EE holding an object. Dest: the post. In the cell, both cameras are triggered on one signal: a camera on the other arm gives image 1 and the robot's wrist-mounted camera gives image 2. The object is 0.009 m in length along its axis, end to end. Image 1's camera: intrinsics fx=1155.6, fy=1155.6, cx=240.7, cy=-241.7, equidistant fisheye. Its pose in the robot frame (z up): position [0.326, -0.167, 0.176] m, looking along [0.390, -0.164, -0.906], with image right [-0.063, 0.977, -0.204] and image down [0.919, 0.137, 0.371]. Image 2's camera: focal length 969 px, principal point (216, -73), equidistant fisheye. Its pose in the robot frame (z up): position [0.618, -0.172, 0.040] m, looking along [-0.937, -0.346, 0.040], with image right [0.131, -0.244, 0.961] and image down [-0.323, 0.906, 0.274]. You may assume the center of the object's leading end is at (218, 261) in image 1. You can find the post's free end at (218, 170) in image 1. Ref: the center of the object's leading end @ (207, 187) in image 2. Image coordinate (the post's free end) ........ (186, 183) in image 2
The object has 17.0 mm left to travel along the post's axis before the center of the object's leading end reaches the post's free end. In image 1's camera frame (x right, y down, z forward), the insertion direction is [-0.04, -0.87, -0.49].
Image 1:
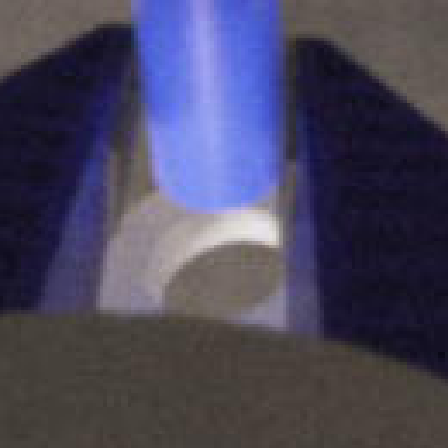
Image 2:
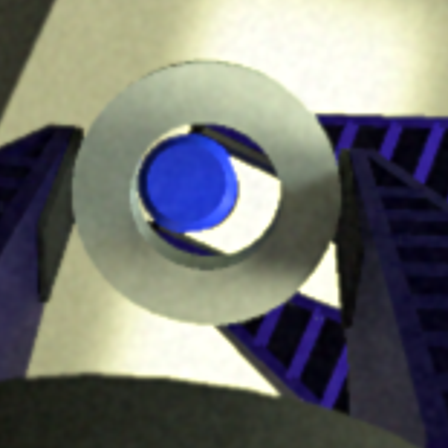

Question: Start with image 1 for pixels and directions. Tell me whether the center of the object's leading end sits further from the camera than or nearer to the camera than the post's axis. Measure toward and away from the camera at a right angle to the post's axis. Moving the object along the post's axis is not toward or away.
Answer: Nearer

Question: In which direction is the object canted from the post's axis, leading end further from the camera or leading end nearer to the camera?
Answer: Further

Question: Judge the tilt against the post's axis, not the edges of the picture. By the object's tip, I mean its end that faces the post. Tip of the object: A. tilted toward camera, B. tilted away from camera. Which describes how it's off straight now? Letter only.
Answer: B

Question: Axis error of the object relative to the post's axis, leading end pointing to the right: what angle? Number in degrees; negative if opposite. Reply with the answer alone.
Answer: -11
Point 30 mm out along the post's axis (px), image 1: (228, 286)
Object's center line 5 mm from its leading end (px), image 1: (226, 281)
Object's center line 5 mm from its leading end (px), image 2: (206, 193)
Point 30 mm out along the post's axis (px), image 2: (178, 178)
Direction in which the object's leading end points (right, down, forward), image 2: [0.03, 0.08, 1.00]
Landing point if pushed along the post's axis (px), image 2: (209, 189)
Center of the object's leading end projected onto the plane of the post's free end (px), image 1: (211, 192)

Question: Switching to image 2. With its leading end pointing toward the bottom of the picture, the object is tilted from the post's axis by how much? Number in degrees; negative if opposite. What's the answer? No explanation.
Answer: -12
